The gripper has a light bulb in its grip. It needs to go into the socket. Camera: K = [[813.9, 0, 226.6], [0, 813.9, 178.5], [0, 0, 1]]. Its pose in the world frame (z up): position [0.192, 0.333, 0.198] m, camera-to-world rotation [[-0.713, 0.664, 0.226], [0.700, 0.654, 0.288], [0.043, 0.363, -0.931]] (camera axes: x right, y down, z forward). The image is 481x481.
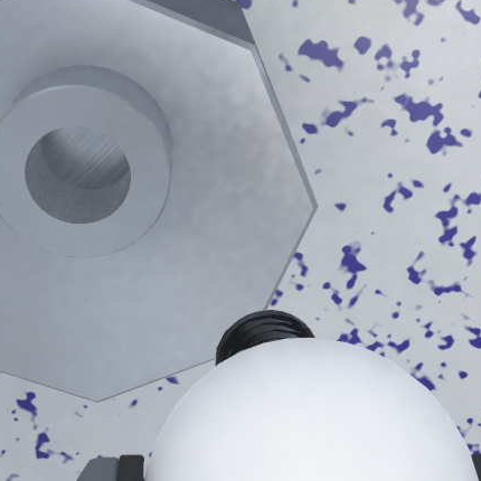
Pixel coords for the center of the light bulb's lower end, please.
[267, 356]
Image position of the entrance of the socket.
[78, 176]
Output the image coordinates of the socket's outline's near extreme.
[78, 126]
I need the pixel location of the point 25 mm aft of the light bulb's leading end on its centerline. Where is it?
[297, 465]
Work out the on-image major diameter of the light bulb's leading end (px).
102 px
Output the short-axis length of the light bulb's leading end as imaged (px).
93 px
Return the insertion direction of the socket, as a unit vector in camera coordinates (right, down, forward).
[-0.04, -0.36, 0.93]
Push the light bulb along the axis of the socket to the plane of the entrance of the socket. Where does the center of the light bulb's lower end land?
[254, 274]
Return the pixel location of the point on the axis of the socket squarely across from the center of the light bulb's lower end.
[54, 243]
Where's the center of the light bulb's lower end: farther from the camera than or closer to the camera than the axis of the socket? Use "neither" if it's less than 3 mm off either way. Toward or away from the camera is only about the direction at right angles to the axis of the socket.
Farther
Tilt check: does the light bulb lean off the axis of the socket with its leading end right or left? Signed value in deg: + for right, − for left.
-1
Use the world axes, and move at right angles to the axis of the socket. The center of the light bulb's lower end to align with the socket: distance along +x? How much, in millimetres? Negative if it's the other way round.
6.9
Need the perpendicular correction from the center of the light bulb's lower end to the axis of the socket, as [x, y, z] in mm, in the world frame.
[6.9, -30.7, 0.0]
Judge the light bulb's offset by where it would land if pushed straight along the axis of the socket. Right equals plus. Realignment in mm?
-27.6 mm
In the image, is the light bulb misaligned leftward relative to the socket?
No
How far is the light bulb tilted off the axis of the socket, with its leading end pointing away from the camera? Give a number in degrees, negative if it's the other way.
8
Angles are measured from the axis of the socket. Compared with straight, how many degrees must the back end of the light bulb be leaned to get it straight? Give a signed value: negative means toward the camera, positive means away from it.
+8°
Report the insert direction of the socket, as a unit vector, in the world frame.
[0.00, 0.00, -1.00]
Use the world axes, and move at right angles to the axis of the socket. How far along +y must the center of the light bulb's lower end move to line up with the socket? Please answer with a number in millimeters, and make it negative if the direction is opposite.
-30.7
